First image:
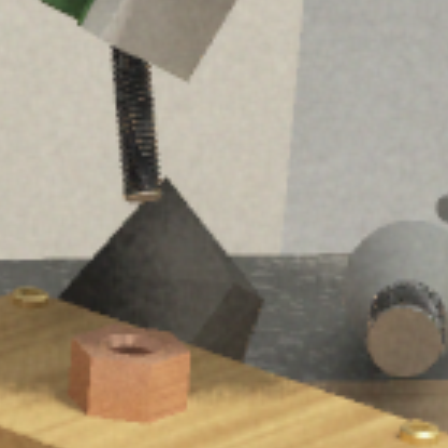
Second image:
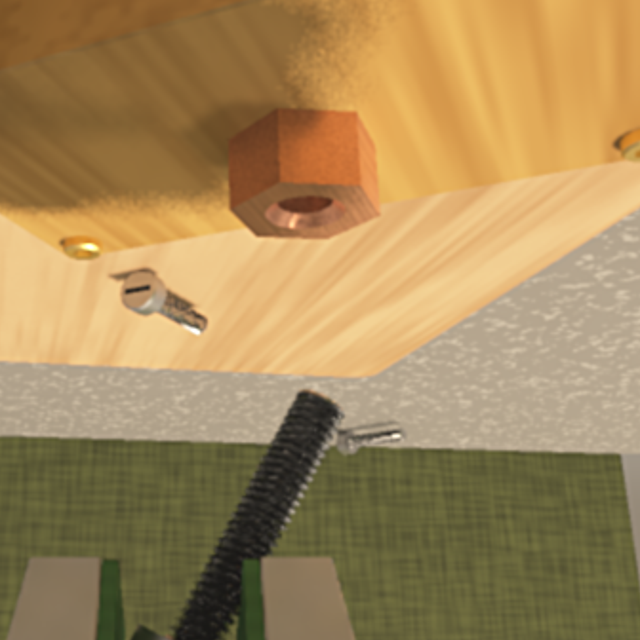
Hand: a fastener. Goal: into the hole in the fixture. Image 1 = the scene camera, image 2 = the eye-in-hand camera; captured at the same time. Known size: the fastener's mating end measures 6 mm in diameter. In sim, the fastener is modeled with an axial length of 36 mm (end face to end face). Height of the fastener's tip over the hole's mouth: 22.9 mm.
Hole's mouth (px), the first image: (131, 344)
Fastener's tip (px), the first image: (143, 198)
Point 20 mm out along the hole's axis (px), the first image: (140, 215)
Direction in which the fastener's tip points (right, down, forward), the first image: [0.09, 0.99, -0.12]
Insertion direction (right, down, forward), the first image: [-0.06, 0.93, 0.37]
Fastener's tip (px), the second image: (322, 403)
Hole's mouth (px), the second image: (305, 213)
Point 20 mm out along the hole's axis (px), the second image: (312, 377)
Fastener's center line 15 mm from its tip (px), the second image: (258, 521)
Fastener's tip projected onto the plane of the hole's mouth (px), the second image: (312, 213)
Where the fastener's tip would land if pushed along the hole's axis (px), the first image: (132, 346)

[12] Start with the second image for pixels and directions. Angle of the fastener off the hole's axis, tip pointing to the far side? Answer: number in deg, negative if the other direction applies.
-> 9

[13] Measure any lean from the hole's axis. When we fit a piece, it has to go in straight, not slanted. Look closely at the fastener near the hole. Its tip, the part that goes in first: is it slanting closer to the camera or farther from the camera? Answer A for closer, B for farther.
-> B

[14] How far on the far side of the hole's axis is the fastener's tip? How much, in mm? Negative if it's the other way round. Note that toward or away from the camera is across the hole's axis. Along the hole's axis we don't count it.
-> 0

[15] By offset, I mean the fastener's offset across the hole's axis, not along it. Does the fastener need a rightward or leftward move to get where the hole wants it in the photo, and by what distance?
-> Leftward, 1 mm

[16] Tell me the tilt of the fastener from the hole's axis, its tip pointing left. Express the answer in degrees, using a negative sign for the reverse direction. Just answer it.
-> -29

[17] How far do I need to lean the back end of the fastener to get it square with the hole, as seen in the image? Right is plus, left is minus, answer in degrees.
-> 29°
